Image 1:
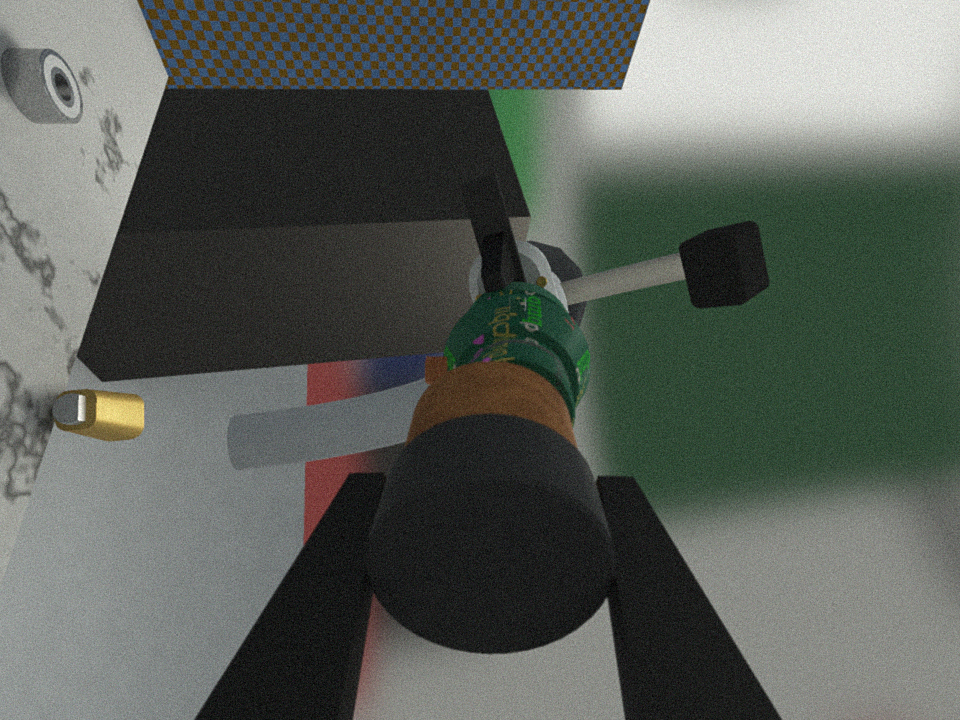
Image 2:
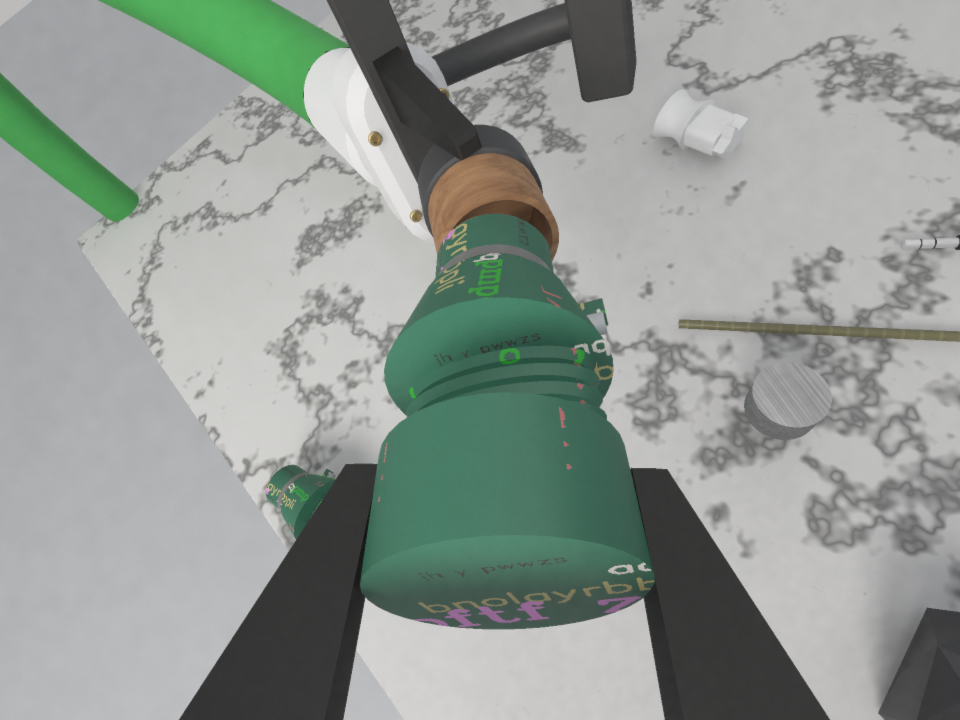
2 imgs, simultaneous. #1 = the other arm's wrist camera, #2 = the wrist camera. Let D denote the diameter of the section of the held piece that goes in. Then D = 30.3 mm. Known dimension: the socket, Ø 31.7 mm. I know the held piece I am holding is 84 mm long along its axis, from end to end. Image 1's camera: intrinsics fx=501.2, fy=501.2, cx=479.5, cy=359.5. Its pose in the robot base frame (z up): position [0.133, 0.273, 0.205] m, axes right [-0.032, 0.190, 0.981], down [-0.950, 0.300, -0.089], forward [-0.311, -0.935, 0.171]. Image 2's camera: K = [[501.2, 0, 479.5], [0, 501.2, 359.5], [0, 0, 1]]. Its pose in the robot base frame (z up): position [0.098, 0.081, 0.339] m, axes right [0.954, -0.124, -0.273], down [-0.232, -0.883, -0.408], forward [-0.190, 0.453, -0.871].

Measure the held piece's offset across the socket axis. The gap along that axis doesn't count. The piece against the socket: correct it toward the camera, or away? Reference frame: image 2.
away
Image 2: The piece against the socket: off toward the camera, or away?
toward the camera
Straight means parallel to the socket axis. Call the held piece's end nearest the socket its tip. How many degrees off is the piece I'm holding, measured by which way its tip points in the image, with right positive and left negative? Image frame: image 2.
10°
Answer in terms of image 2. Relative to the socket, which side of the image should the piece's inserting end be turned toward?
Left
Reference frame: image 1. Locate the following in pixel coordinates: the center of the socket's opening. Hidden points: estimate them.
(490, 432)
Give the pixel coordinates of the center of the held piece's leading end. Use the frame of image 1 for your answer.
(513, 416)
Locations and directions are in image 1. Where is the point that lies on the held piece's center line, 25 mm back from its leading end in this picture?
(515, 383)
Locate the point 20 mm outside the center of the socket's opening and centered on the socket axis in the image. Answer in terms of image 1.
(491, 389)
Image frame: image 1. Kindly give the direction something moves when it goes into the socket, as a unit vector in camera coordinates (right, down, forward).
[-0.02, 0.43, -0.90]
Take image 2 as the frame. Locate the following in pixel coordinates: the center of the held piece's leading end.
(493, 261)
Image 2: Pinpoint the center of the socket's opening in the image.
(499, 249)
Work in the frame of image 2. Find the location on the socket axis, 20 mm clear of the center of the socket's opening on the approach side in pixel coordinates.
(515, 294)
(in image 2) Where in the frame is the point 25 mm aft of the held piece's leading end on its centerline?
(496, 327)
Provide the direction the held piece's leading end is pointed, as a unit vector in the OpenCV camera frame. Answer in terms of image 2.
[0.00, -0.75, 0.66]
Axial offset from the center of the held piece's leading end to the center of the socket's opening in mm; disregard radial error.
10.6 mm
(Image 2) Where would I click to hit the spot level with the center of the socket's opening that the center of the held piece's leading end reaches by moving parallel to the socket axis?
(486, 238)
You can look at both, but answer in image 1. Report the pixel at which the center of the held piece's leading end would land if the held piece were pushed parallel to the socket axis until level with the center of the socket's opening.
(515, 441)
